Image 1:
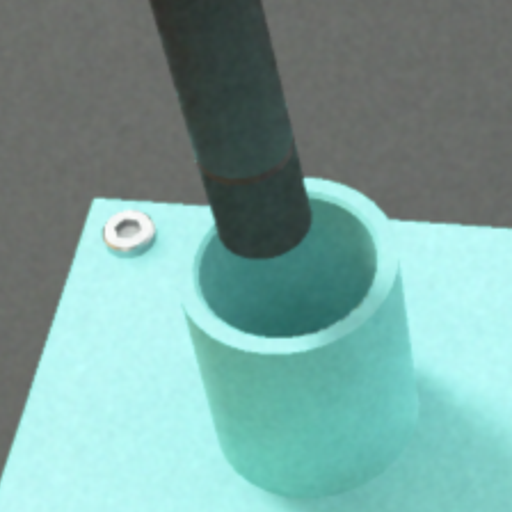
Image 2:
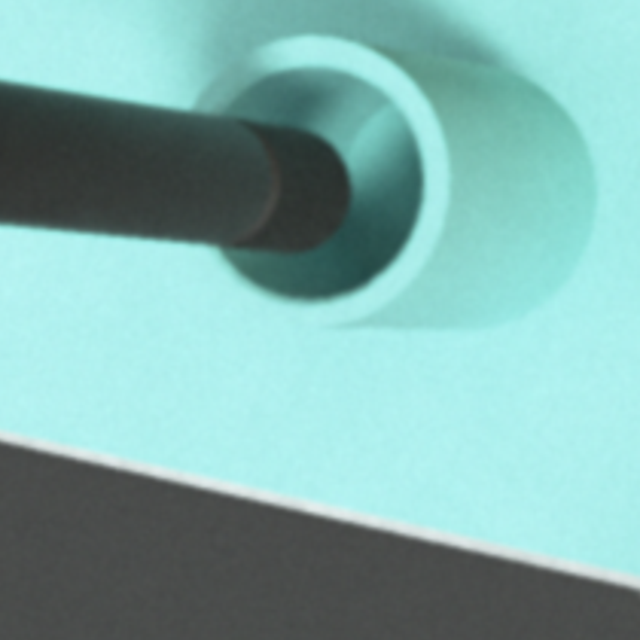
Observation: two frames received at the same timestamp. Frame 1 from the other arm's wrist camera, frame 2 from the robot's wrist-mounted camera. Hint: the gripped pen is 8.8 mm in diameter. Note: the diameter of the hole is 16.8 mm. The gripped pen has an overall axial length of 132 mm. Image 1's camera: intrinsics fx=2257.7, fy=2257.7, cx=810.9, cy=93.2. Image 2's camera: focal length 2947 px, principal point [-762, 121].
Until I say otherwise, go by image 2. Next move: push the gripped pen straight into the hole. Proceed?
Yes. It's lined up and straight, so guide it straight in.
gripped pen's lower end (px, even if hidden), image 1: [266, 227]
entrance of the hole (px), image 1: [287, 263]
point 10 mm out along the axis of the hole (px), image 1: [274, 198]
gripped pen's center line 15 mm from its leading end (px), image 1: [239, 127]
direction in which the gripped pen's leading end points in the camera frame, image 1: [-0.03, 0.64, 0.77]
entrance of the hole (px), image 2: [304, 182]
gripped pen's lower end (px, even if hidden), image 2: [296, 191]
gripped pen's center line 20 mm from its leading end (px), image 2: [161, 174]
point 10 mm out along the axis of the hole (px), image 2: [237, 175]
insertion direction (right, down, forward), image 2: [0.72, 0.06, 0.69]
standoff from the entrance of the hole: 0.44 cm
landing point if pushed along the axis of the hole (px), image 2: [325, 194]
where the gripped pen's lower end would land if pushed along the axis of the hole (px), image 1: [272, 256]

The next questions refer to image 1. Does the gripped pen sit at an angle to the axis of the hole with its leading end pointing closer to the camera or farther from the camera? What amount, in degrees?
1 degree farther
